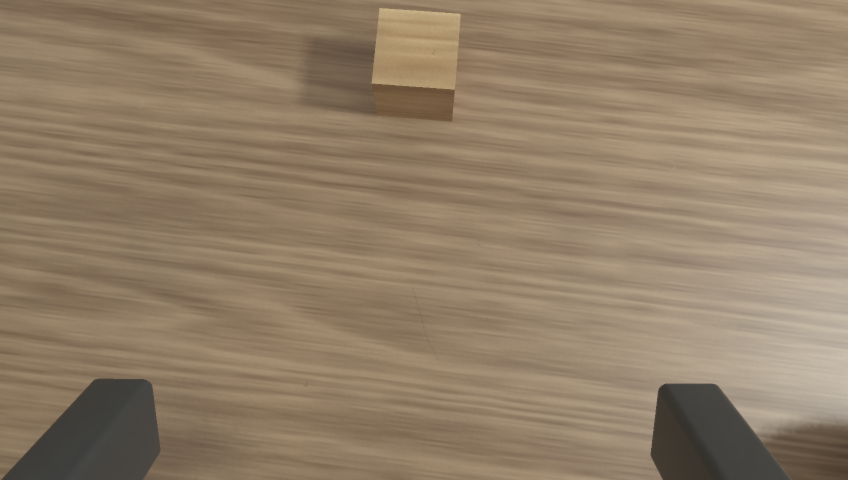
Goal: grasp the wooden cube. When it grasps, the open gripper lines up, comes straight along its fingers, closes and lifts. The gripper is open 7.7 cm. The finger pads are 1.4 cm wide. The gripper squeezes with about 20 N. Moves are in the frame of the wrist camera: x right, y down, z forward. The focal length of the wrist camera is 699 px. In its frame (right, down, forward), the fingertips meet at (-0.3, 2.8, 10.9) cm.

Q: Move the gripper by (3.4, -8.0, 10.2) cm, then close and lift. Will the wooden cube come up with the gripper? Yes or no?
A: No

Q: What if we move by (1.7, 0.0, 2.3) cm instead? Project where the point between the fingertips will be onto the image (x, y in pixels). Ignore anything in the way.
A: (496, 386)
